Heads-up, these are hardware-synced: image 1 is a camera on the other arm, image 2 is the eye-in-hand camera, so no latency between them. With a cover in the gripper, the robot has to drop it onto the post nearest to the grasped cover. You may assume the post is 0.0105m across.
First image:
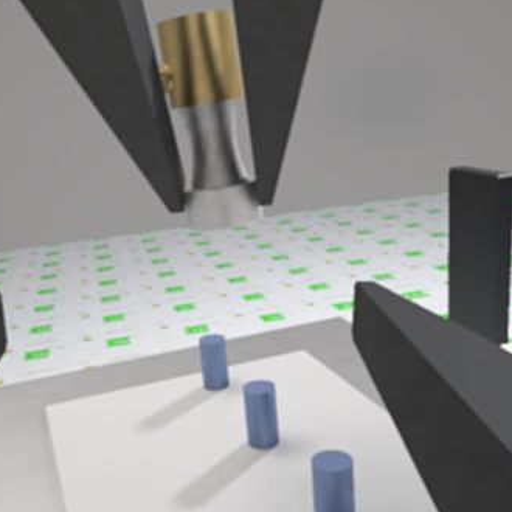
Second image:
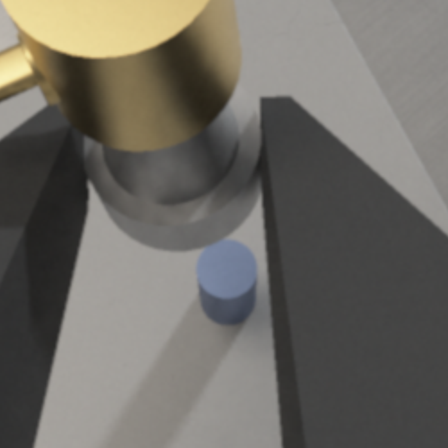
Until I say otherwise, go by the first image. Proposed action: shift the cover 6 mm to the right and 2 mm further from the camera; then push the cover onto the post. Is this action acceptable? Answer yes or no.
No. Tilt the cover's tail end 4° to the right, pivoting on its lower end. Then make that move, and slide it straight on.
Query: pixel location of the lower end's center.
[226, 222]
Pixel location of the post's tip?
[258, 386]
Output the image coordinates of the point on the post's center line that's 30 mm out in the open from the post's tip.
[251, 296]
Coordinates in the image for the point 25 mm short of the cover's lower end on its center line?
[212, 134]
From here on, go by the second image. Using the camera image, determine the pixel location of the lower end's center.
[180, 171]
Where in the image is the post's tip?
[226, 268]
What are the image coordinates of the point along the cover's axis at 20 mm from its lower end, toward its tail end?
[161, 110]
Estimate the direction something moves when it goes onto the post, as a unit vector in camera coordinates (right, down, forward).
[0.00, 0.38, 0.93]
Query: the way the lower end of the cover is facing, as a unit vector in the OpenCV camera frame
[0.07, 0.37, 0.93]
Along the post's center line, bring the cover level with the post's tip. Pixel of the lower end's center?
[195, 282]
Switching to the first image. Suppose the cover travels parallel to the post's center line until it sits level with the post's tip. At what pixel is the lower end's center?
[241, 390]
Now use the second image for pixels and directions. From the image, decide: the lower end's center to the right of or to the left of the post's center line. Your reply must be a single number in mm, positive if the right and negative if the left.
-5
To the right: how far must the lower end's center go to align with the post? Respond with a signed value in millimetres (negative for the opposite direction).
5
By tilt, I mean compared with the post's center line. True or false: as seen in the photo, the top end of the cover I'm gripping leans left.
True
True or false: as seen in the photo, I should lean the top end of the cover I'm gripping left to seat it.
False
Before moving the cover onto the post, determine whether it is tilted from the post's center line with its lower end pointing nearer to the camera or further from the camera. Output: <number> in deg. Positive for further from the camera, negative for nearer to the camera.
0
